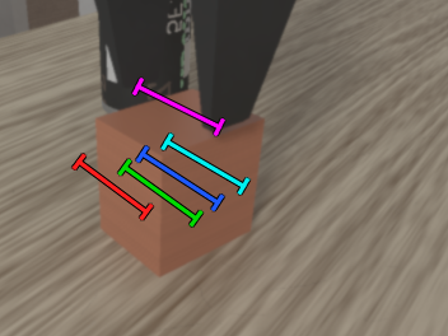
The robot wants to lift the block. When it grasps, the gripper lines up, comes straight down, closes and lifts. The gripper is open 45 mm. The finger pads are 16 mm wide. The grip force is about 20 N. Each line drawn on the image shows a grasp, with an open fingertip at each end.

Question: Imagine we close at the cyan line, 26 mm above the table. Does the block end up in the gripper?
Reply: Yes.
